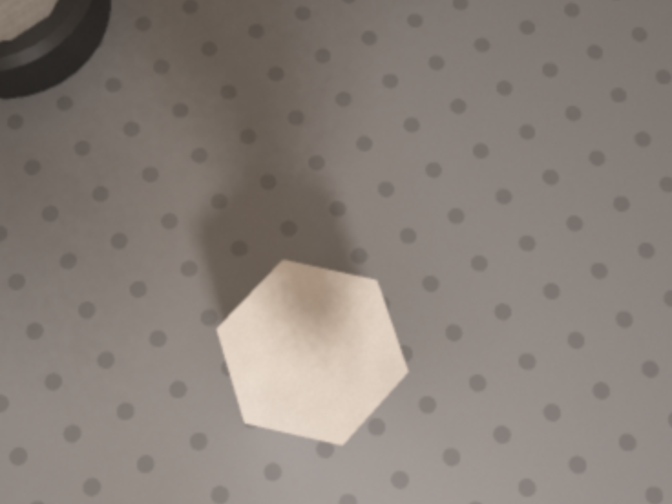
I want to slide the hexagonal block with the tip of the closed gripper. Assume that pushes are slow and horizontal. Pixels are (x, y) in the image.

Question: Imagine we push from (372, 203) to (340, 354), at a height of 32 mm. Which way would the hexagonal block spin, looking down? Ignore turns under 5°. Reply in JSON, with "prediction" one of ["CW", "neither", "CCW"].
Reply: {"prediction": "CW"}
